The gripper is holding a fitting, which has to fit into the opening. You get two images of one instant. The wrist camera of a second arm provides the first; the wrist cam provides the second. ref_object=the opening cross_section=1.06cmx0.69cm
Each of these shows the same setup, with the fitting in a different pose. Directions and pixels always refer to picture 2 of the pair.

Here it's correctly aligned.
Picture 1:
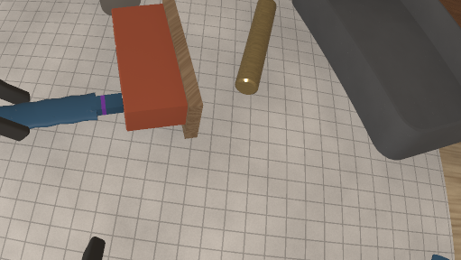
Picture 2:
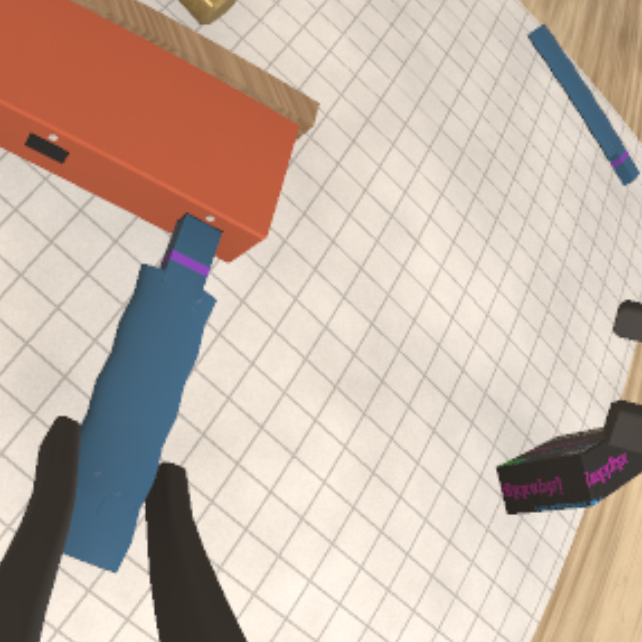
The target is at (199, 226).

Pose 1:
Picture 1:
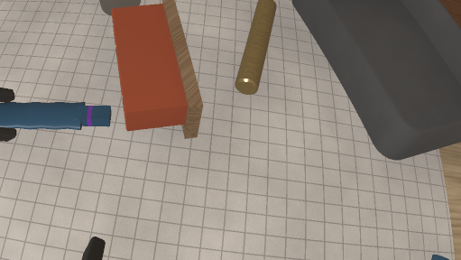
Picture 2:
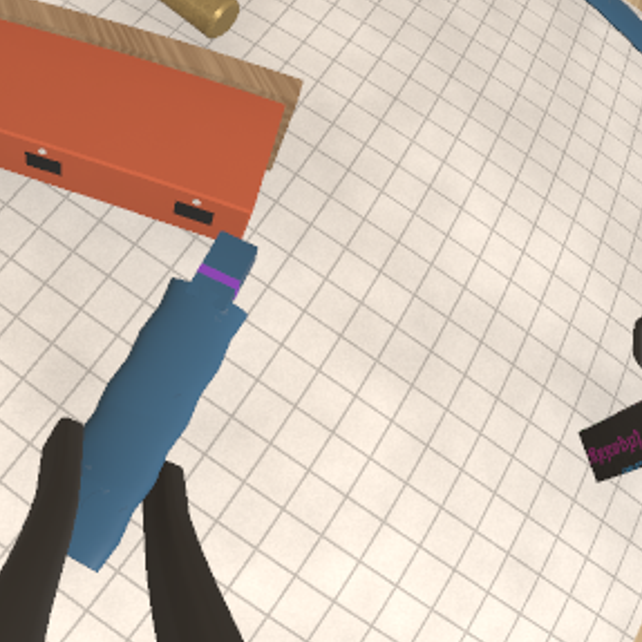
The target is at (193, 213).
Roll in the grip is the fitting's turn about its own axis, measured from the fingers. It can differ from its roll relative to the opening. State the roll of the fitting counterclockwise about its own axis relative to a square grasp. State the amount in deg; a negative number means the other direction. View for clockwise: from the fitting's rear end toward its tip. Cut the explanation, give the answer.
25

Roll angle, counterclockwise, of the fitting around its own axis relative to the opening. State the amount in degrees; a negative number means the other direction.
7

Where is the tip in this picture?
(238, 244)

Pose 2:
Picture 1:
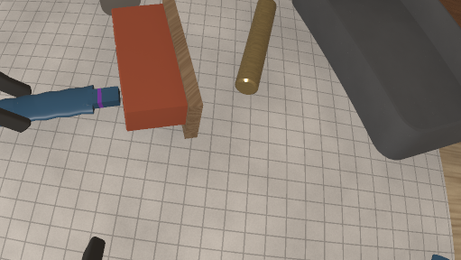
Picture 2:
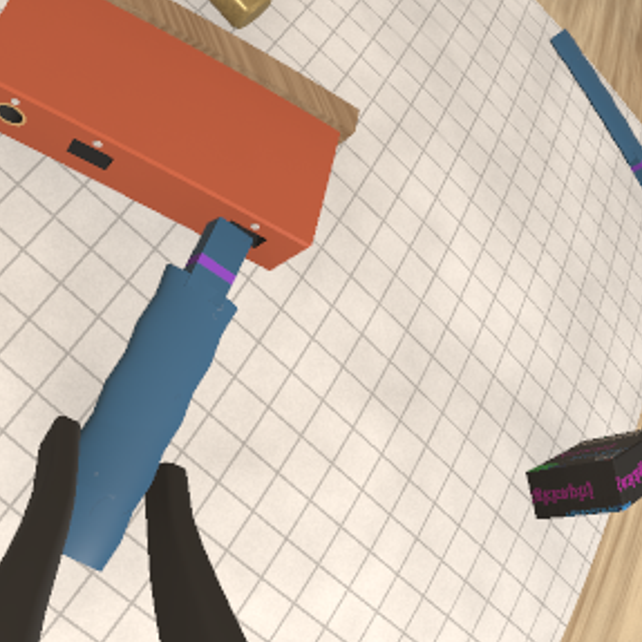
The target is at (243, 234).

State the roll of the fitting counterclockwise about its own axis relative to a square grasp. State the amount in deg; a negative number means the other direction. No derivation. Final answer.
-5

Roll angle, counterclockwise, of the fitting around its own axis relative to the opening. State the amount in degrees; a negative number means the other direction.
-5

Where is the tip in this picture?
(230, 230)
